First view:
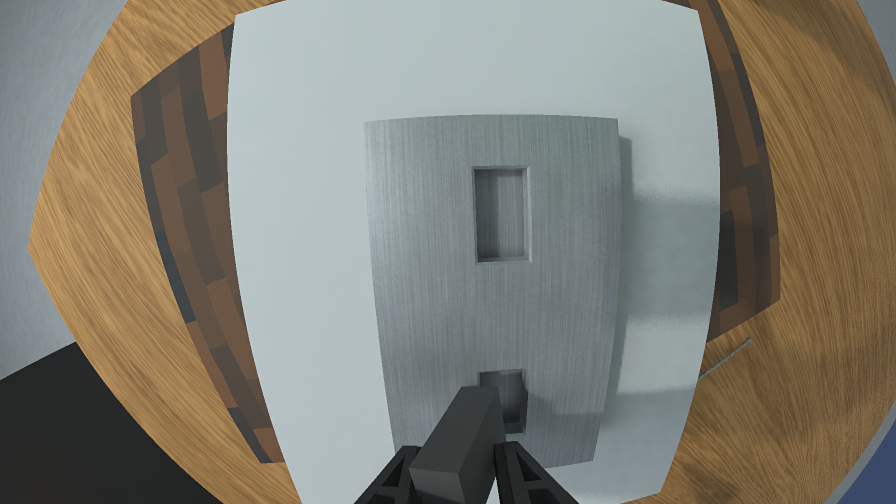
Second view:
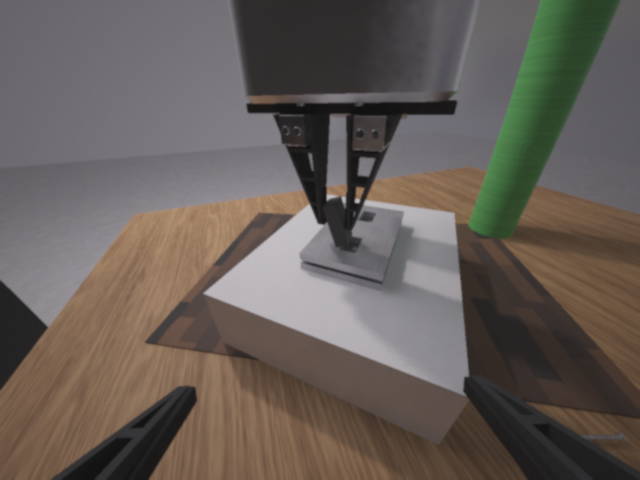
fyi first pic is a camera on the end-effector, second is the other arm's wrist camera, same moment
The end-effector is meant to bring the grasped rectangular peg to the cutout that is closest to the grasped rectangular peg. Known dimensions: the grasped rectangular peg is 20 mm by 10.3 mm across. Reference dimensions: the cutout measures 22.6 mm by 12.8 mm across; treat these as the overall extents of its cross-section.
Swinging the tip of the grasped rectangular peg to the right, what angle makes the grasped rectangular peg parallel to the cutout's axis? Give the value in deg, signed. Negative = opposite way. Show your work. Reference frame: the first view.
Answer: Tip at [484, 416]
30 mm back along its center line: [448, 492]
If it were straight, that would be at [496, 496]
The difference has a component of 46.4 px to the left
At about 4.8 px/mm, that's 46.4 / 4.8 = 9.7 mm
Its tail end leans asin(9.7 / 30) = 19° that way, so its tip points to the right
Answer: -19
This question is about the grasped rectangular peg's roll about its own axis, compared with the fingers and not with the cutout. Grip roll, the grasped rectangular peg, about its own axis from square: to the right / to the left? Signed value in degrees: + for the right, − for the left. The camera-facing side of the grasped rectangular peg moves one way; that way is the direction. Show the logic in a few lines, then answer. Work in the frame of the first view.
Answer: Across its tip, its midline runs from [467, 416] to [502, 416]
Square in the fingers, that would run from [466, 414] to [502, 418]
So it's rolled about 9° to the left
Answer: -9
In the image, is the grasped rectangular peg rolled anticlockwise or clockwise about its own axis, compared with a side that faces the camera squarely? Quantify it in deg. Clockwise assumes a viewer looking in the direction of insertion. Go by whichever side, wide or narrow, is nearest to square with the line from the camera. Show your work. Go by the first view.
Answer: Across its tip, its midline runs from [467, 416] to [502, 416]
Square to the camera, that would run from [467, 409] to [501, 423]
So it's rolled about 27° anticlockwise
Answer: 27 degrees anticlockwise
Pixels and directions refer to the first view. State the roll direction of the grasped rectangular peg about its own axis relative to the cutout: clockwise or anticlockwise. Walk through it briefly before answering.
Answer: Across its tip, its midline runs from [467, 416] to [502, 416]
Matched to the cutout, that would run from [466, 414] to [502, 419]
So it's rolled about 9° anticlockwise
Answer: anticlockwise
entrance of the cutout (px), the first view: [502, 406]
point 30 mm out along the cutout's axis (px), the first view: [520, 481]
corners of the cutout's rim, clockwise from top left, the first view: [480, 373], [527, 370], [523, 434], [480, 437]
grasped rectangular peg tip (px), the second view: [344, 240]
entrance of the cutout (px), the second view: [351, 243]
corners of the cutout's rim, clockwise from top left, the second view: [348, 235], [362, 238], [354, 252], [338, 249]
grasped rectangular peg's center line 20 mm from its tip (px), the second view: [337, 218]
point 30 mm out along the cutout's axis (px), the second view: [353, 209]
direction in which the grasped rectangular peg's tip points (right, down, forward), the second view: [0.31, 0.87, 0.38]
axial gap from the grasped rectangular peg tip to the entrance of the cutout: 2.4 mm
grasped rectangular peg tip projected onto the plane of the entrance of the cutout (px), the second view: [344, 243]
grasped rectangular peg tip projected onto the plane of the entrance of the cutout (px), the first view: [483, 411]
